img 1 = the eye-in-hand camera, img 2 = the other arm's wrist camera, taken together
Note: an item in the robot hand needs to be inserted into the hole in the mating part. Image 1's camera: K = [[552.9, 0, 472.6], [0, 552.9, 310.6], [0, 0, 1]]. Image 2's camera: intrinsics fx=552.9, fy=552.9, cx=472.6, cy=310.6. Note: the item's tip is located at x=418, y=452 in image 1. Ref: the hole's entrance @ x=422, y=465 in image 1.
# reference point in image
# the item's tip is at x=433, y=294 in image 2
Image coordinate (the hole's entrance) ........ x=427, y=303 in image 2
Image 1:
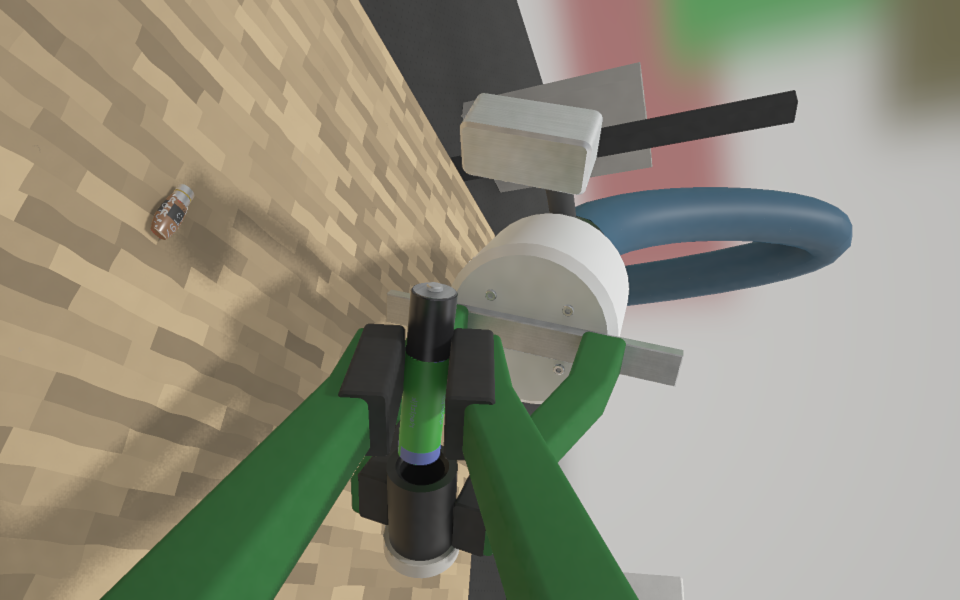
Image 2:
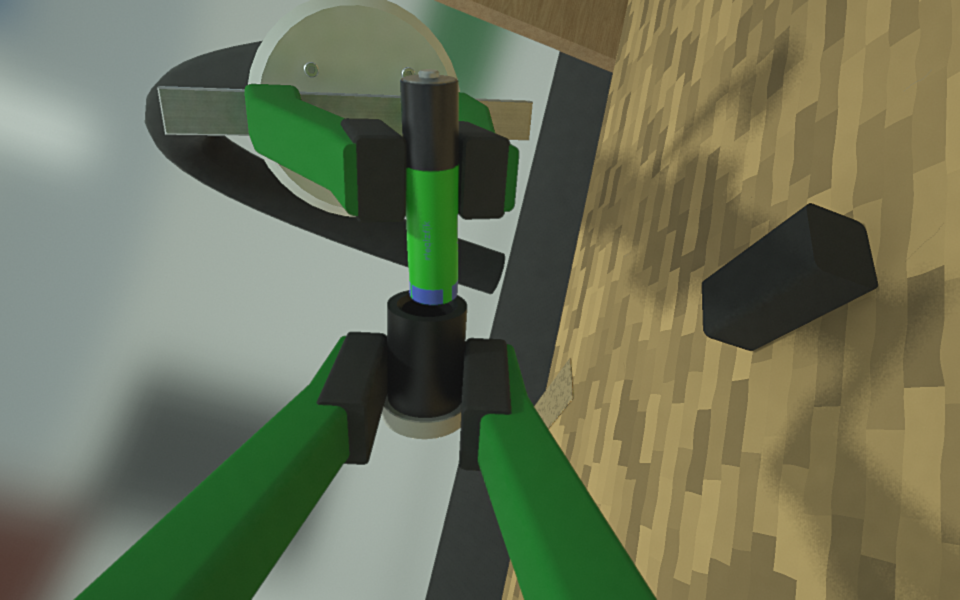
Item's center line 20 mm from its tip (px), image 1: x=425, y=384
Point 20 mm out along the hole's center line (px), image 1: x=422, y=401
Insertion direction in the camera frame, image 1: [-0.05, 0.88, 0.47]
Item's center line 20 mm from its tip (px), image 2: x=431, y=206
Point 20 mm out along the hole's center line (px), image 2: x=429, y=216
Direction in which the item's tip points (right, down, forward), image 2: [-0.02, 0.86, 0.51]
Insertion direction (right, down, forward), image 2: [-0.06, 0.91, 0.42]
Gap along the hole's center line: 2.9 mm
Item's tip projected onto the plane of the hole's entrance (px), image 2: x=433, y=306
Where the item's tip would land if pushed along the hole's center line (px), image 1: x=418, y=461
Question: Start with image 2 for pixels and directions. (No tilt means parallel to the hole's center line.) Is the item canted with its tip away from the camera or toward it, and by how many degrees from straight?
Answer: Tip away from the camera, 6.0°
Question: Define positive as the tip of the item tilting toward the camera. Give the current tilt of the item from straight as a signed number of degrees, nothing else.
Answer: -6.0
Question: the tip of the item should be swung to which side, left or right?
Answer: left
